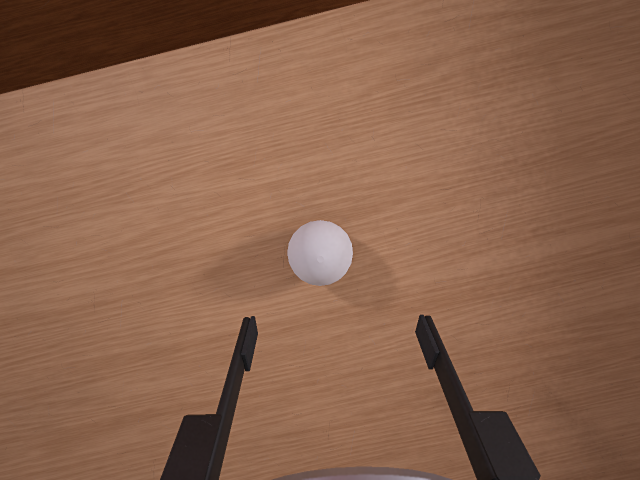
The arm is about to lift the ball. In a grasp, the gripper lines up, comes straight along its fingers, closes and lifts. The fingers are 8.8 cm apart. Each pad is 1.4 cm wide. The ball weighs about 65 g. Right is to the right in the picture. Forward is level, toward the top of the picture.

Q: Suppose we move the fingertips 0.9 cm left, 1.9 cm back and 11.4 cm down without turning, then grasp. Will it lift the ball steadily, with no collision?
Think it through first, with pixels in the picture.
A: Open fingertips: (273, 292) and (365, 292)
Their height above the table: 2.1 cm
Way in: clear.
Between the pads: nothing. They close 0.5 cm to the side of it.
Answer: No

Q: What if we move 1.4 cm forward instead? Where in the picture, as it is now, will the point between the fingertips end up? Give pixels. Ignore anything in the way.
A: (337, 299)

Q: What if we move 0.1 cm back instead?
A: (337, 326)
